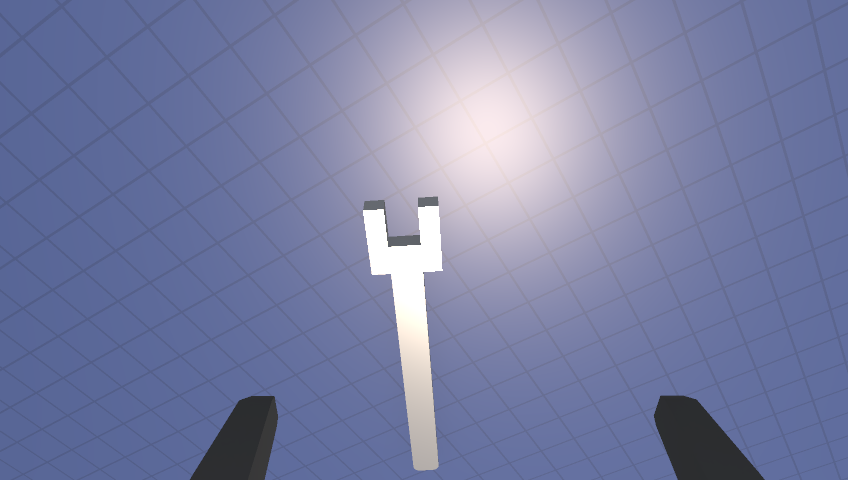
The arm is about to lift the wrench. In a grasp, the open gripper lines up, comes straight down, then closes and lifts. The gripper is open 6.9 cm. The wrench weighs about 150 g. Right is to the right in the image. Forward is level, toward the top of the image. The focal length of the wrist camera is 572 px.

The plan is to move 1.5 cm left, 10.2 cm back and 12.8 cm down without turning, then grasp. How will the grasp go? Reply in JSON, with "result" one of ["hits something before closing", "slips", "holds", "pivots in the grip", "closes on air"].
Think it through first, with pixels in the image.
Open fingertips: (331, 344) and (479, 344)
Their height above the table: 0.4 cm
Way in: clear.
The fingers overlap it by 0.4 cm from their tips.
Width at the pads: 1.3 cm
Once gripped, the pads press on it head-on.
Weight: about 150 g
Center of mass: (414, 342), 0.1 cm horizontally from the middle of where it's gripped
The pads can hold that.
Answer: {"result": "holds"}
